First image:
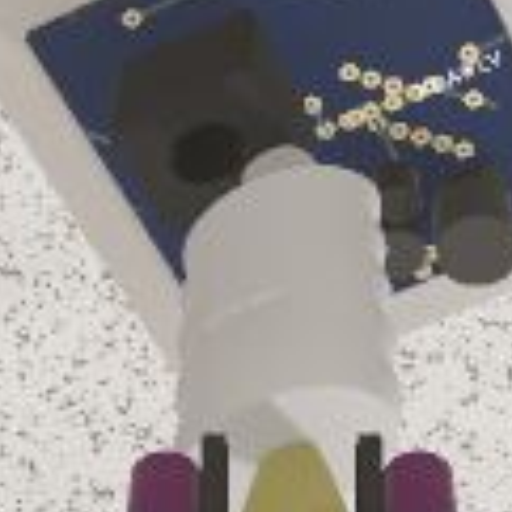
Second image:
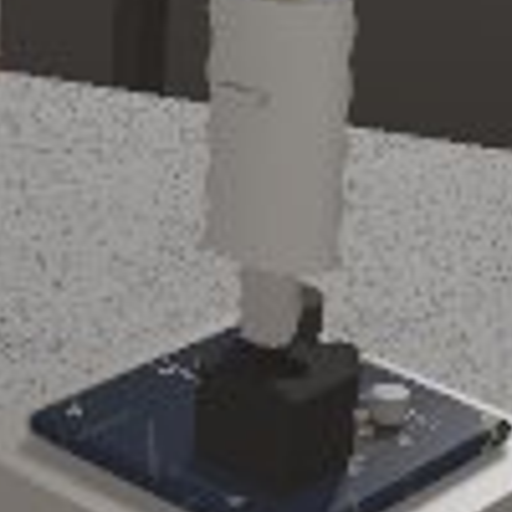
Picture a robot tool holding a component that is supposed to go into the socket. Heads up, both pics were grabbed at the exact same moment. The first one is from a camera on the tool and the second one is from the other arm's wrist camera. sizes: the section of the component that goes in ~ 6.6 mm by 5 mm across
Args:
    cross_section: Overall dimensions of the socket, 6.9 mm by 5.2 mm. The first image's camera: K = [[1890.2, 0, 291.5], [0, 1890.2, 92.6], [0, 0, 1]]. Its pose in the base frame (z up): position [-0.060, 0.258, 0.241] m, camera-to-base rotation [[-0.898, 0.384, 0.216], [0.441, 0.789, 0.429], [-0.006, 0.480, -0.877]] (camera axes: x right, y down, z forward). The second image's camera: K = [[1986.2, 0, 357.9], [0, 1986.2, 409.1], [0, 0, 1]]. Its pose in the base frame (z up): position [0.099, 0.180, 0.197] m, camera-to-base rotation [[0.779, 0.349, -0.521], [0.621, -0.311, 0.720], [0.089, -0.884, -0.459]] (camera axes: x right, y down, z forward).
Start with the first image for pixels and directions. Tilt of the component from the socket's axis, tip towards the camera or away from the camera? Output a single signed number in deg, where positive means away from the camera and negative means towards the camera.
1.3
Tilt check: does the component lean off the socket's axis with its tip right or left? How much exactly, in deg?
1.4 deg left
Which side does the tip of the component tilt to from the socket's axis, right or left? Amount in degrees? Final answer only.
1.4 deg left
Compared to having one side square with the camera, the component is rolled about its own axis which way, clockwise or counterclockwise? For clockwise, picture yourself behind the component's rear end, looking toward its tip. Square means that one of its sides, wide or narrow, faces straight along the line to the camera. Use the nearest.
counterclockwise
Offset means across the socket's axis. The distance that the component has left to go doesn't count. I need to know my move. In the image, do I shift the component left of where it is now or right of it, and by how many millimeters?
Left of it, 6.1 mm
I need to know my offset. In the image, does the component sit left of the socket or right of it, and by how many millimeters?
Right of it, 6.1 mm
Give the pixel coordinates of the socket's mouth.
x=207, y=154
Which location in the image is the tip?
x=279, y=168
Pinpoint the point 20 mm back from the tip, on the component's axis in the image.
x=283, y=302
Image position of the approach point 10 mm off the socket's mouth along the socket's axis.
x=201, y=218
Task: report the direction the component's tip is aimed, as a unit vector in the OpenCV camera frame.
[-0.02, -0.46, 0.89]
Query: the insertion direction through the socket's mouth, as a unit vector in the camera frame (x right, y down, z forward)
[0.01, -0.48, 0.88]
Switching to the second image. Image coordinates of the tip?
x=267, y=337
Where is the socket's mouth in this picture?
x=279, y=365
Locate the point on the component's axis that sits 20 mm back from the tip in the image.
x=275, y=161
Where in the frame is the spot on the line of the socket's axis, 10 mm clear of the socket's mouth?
x=286, y=278
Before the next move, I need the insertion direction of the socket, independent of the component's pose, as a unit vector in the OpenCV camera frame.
[-0.09, 0.88, 0.46]
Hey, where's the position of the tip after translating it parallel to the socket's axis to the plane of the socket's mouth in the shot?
x=267, y=339
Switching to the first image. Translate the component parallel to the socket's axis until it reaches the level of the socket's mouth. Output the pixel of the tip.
x=279, y=167
